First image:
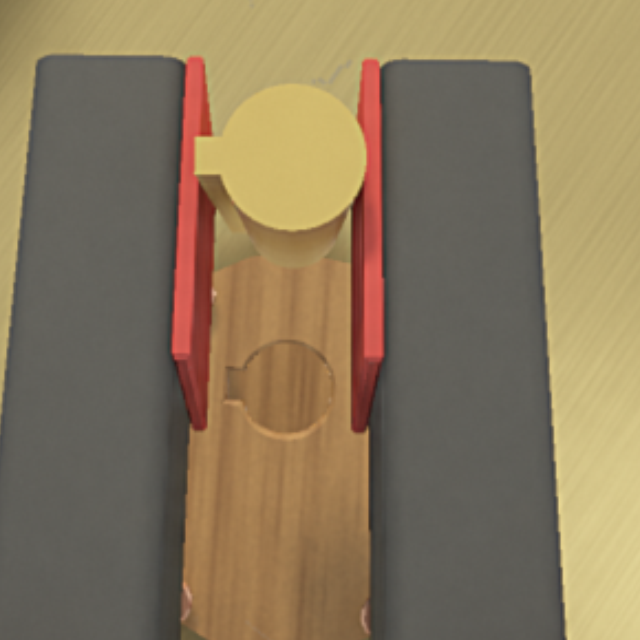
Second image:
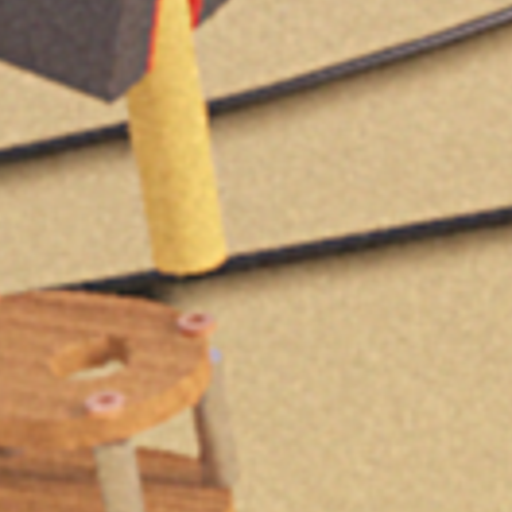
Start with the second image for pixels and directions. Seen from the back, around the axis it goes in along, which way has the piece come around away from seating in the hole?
Counterclockwise

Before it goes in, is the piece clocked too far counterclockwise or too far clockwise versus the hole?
counterclockwise

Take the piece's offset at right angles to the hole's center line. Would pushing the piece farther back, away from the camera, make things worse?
No

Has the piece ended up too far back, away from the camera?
No

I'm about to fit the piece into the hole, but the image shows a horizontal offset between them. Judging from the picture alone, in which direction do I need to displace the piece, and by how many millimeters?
Left, 14 mm.
